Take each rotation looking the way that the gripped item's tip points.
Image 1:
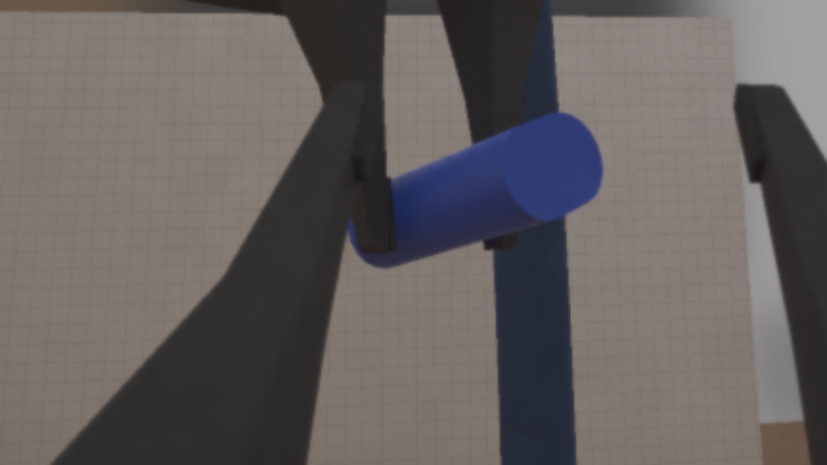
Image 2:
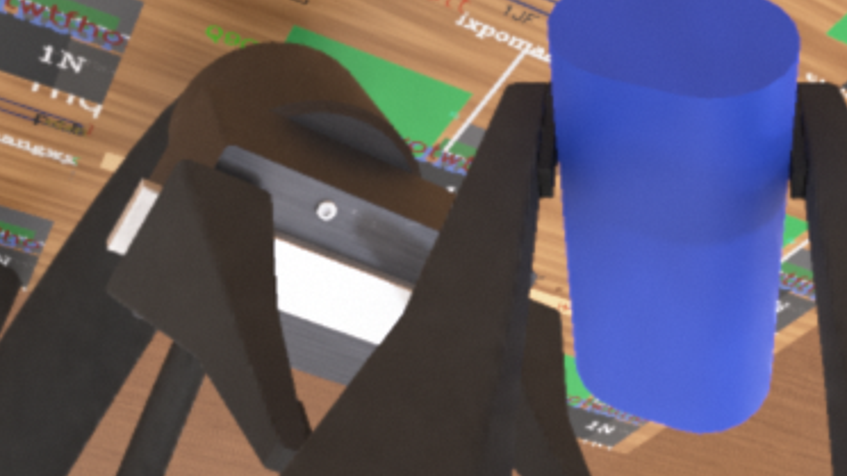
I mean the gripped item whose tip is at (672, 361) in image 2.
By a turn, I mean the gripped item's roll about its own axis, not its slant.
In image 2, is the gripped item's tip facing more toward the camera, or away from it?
away
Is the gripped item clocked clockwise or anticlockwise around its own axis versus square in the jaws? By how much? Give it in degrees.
20° clockwise
